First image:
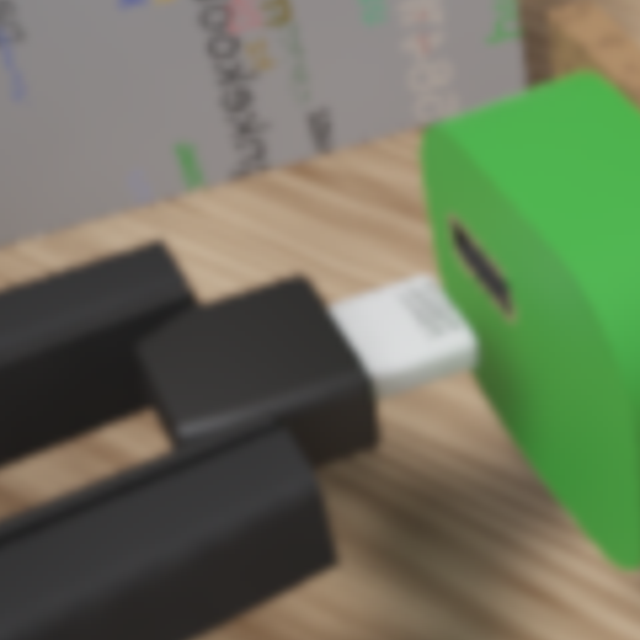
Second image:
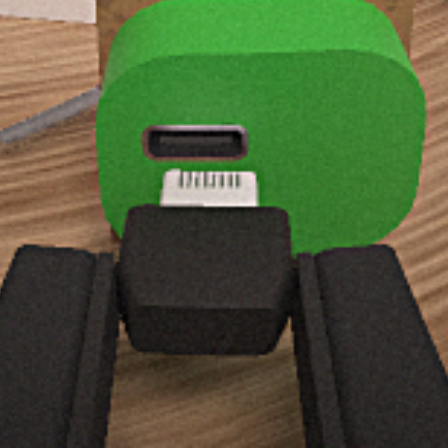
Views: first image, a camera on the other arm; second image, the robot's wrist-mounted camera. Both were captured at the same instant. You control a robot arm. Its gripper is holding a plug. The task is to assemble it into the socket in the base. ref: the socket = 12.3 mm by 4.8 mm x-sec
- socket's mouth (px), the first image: (481, 266)
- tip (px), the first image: (452, 320)
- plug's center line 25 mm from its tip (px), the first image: (197, 405)
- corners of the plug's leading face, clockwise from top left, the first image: (426, 270), (476, 338), (479, 371), (430, 302)
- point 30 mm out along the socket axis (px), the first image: (181, 385)
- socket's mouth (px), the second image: (195, 143)
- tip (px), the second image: (210, 182)
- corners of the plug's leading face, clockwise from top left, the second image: (163, 169), (256, 170), (256, 194), (164, 193)
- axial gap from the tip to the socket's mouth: 4.4 mm
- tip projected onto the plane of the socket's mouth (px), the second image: (209, 162)
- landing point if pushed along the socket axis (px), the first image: (493, 303)

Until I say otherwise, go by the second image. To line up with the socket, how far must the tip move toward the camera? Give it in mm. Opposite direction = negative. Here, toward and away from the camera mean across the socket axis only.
3.4

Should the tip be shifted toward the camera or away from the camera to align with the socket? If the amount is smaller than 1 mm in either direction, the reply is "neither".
toward

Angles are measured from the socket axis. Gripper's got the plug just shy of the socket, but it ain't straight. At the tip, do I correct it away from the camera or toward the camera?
Toward

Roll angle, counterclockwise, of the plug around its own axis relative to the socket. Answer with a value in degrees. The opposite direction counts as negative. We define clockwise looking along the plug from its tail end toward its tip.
-0.4

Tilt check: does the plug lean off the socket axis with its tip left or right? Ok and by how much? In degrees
right, 1.8°
